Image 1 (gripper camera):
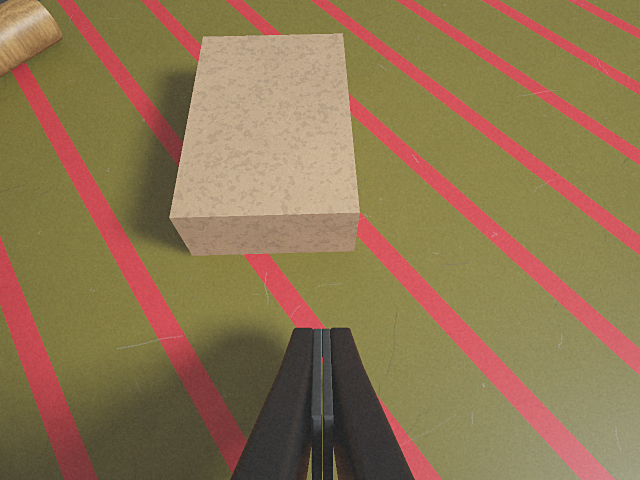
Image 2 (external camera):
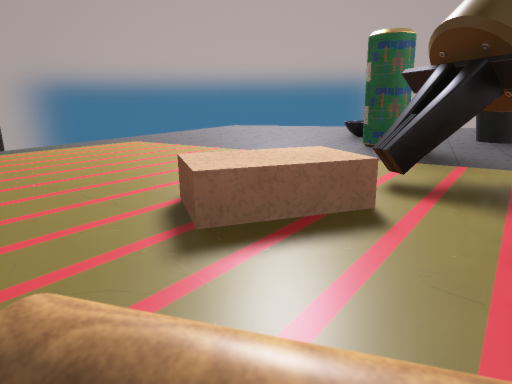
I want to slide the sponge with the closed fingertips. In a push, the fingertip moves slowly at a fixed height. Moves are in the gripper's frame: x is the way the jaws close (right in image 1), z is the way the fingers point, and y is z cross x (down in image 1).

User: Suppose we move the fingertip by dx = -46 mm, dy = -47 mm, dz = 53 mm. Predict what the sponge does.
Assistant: It slides, and turns clockwise by about 25° (seen from above).
